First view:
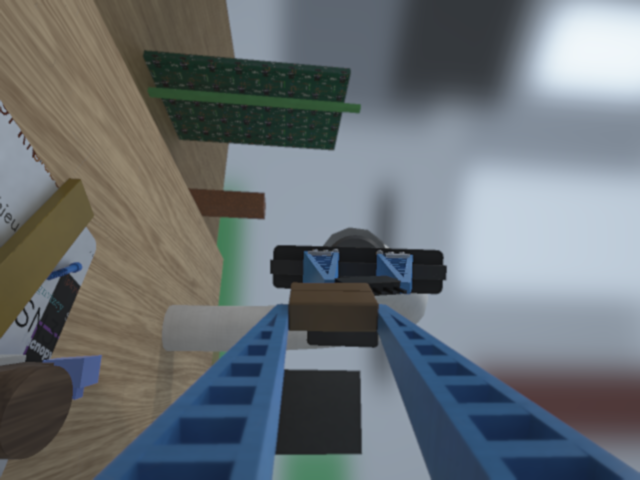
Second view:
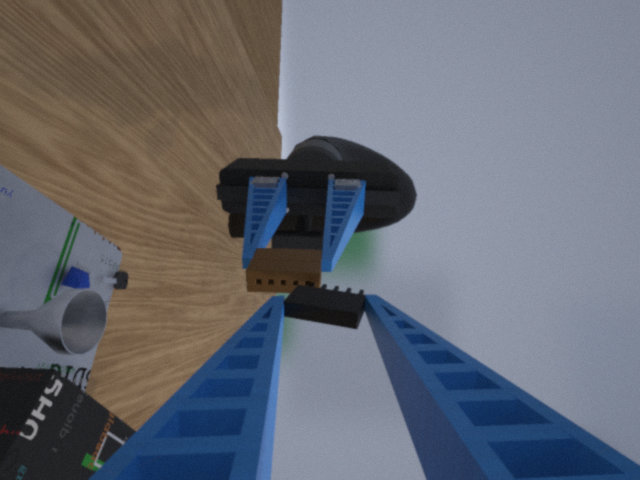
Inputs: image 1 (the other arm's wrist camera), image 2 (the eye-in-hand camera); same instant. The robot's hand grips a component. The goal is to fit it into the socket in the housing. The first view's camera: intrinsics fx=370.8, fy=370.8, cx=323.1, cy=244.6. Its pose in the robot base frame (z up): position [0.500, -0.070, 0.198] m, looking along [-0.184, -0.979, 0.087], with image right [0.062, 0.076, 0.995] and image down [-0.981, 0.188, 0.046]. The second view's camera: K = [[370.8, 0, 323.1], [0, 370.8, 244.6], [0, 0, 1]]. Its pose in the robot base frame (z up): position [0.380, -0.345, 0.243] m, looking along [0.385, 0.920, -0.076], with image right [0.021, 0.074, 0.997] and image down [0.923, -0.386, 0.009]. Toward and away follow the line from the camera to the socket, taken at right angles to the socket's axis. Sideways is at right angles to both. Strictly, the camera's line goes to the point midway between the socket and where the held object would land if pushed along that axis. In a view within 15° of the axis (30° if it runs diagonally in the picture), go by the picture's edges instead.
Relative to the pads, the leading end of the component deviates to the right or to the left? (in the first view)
right
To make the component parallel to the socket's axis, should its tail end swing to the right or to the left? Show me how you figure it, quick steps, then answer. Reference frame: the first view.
Leading end at (383, 293)
20 mm back along its center line: (364, 284)
If it were straight, that would be at (374, 280)
The difference has a component of 11.4 px to the left
At about 2.16 px/mm, that's 11.4 / 2.16 = 5.3 mm
Its tail end leans asin(5.3 / 20) = 15° that way, so its leading end points to the right
Final answer: right
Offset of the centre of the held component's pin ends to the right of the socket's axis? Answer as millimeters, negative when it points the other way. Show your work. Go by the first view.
Leading end at (383, 293), socket at (329, 295)
Gap along the axis ≈ 3.1 mm
Pushed straight in, it lands at (384, 296)
Its miss has a component of 50.8 px to the right
Scale that way ≈ 2.49 px/mm
Offset = 50.8 / 2.49 = 20.4 mm
Final answer: 20.4
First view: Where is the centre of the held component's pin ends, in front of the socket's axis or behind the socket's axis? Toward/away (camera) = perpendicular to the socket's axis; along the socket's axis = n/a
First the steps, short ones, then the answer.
Leading end at (383, 293), socket at (329, 295)
Gap along the axis ≈ 3.1 mm
Pushed straight in, it lands at (384, 296)
Its miss has a component of 21.4 px away from the viewer
Scale that way ≈ 2.37 px/mm
Offset = 21.4 / 2.37 = 9.0 mm
Final answer: behind
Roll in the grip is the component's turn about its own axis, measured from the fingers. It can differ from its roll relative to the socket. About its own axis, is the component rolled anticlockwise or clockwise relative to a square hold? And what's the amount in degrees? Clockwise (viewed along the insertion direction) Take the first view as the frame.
clockwise, 2 deg
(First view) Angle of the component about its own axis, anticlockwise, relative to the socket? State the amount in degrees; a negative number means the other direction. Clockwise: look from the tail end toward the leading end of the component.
0
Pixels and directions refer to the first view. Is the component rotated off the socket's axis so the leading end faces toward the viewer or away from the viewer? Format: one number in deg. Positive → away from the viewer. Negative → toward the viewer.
0
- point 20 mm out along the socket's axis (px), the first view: (327, 280)
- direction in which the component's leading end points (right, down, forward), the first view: [0.28, 0.08, -0.96]
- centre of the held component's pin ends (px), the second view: (337, 287)
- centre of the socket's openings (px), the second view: (282, 282)
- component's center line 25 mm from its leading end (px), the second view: (319, 315)
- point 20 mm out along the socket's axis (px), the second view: (275, 309)
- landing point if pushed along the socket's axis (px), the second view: (337, 284)
